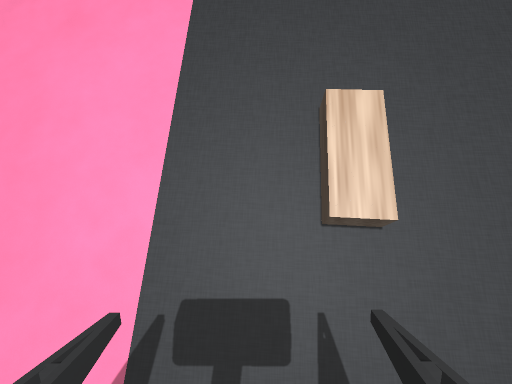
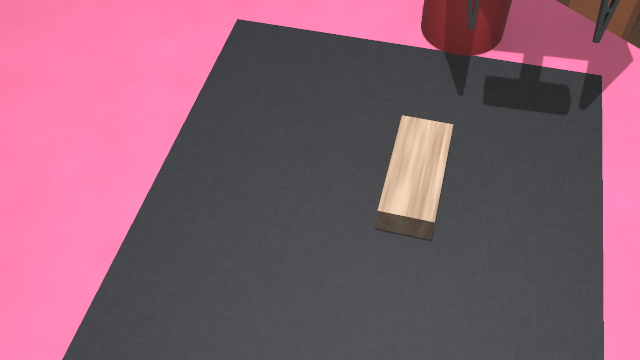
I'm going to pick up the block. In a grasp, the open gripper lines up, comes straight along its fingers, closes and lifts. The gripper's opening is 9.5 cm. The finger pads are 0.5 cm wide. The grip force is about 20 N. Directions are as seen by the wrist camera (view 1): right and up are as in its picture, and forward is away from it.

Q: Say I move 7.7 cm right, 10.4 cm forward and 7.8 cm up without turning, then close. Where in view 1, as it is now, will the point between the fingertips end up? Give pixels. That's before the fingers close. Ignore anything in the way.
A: [348, 153]

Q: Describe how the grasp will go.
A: It's held firmly, and lifts cleanly.
